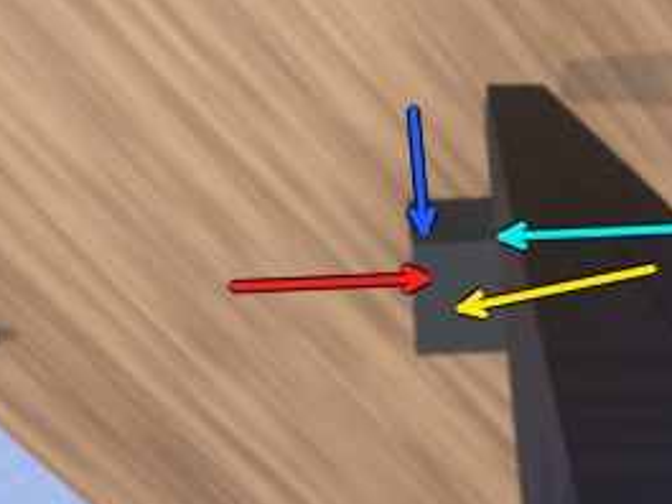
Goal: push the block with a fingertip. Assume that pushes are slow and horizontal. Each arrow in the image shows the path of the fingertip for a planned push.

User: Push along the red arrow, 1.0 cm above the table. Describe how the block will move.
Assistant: It slides along with almost no turn.

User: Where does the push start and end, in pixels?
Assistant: From (233, 286) to (426, 278)
